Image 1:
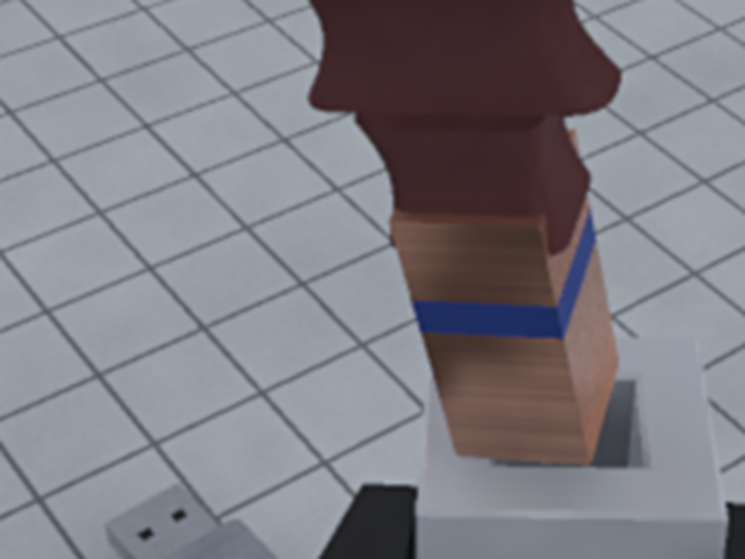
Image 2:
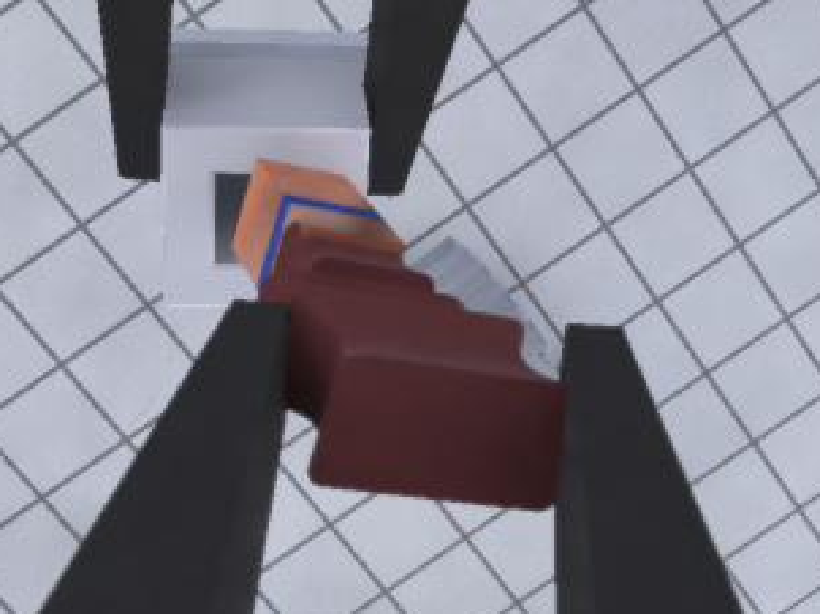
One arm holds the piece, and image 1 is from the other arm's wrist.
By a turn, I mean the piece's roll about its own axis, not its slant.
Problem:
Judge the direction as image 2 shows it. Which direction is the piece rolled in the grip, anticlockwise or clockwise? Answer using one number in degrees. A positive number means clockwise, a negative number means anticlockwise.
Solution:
+13
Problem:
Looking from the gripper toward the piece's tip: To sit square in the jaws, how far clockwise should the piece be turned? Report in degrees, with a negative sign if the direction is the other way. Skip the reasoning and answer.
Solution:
-13
